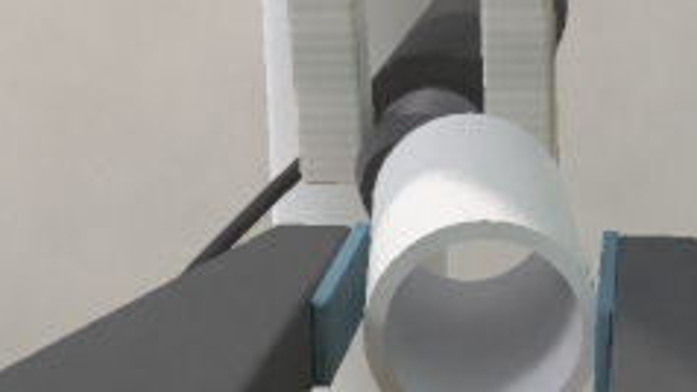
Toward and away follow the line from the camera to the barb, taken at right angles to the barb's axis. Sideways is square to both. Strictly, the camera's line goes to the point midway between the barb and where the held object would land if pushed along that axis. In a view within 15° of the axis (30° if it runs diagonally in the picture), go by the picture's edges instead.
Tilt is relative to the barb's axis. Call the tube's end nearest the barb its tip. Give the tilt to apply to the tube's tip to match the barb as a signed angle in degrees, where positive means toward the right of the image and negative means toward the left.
+7°
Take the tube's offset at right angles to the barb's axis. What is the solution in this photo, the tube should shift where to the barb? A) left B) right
A
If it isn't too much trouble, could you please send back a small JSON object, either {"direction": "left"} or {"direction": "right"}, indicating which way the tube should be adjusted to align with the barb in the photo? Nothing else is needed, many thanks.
{"direction": "left"}
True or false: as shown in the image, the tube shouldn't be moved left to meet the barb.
False
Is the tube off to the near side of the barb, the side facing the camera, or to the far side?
near
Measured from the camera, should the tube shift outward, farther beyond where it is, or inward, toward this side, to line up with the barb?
Outward
